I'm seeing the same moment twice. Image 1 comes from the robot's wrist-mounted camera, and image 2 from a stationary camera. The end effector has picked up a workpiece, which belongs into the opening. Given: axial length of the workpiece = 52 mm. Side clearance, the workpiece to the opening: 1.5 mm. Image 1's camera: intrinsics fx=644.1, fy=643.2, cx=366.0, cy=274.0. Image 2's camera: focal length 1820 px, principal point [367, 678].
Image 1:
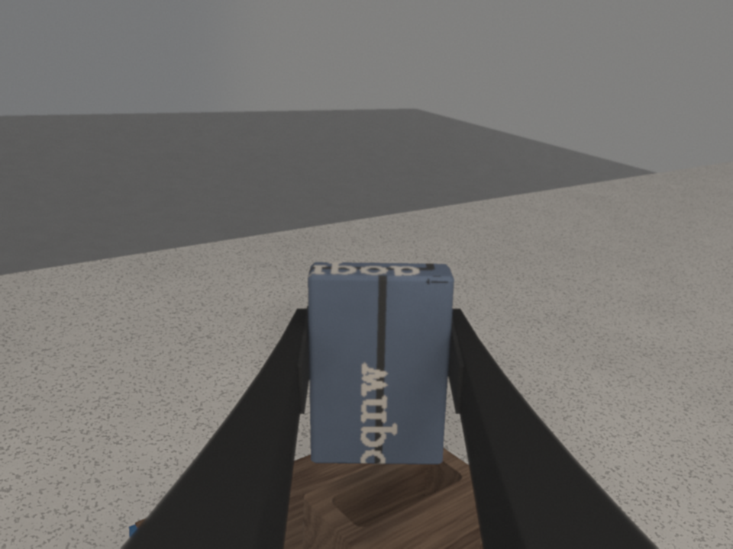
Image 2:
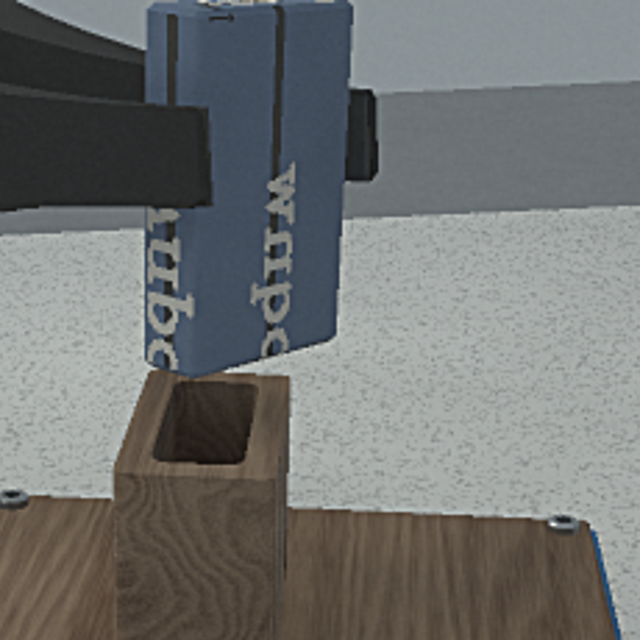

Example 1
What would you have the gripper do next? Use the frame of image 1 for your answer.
Tilt the workpiece's tail end 2° right, pivoting on its tip. Twist it 38° counterclockwise, as seen from its tail end. Move the workpiece 6.8 mm right. Then slide it straight in.
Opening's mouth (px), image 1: [399, 488]
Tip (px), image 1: [376, 453]
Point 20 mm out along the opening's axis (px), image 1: [404, 422]
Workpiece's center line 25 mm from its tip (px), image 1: [378, 368]
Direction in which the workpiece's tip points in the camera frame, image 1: [-0.02, 0.94, 0.34]
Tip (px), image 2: [243, 352]
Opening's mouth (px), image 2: [207, 420]
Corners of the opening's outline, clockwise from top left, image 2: [175, 379], [260, 383], [243, 466], [148, 461]
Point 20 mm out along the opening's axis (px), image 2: [208, 294]
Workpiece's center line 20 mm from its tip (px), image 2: [247, 223]
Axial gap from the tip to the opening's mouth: 9.7 mm
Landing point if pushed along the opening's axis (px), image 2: [242, 411]
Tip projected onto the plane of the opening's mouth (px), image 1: [374, 484]
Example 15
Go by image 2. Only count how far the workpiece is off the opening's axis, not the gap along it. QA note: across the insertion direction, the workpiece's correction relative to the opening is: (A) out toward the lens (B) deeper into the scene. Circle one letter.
A
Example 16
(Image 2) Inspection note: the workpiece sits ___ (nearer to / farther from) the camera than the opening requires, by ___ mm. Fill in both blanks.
Farther from, 4.1 mm
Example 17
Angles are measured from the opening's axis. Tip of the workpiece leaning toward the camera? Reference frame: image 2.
Yes
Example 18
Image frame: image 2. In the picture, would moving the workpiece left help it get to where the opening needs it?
Yes
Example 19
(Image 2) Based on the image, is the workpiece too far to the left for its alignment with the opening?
No
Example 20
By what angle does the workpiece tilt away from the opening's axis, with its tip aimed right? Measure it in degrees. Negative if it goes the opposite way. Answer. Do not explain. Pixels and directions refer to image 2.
-1
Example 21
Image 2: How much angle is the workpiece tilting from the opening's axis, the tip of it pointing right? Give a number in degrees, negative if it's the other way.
-1
